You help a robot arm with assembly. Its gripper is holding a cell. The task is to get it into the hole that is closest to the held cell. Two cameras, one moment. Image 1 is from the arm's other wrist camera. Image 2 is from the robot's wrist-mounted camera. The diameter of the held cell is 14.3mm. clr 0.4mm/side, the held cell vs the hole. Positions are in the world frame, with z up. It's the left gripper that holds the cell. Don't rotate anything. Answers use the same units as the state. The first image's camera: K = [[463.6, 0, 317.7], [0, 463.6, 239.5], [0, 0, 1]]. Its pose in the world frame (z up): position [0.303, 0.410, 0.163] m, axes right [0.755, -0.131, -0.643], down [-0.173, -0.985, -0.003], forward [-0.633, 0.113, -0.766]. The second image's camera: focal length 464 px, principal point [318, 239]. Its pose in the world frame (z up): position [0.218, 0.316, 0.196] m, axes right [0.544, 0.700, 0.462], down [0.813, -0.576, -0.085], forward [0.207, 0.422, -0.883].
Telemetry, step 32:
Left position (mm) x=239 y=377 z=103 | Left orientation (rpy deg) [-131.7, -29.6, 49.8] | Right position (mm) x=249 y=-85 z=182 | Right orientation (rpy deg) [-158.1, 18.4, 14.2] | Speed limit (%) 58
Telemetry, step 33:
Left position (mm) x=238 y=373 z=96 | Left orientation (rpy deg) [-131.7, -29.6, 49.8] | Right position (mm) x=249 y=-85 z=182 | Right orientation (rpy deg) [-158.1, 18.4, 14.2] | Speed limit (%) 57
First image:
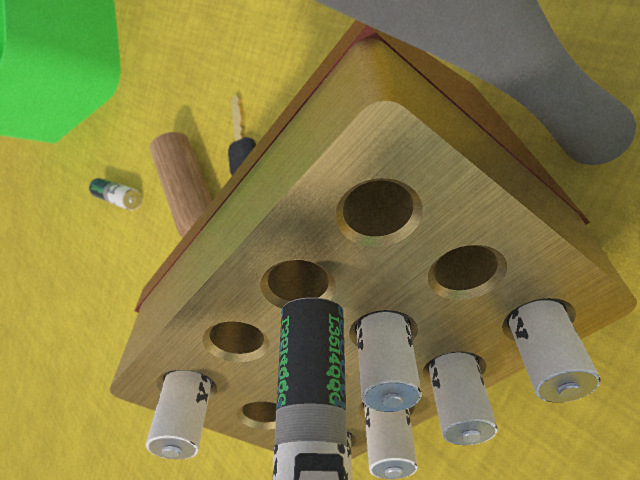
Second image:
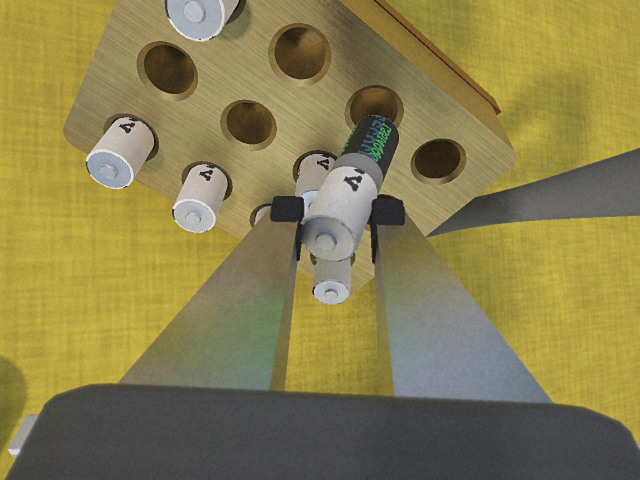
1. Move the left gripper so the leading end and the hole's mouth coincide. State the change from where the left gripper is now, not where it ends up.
x=-6 y=6 z=-2
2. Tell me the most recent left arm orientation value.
[-131.7, -29.6, 49.8]
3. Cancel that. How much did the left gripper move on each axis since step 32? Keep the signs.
x=-1 y=-4 z=-7
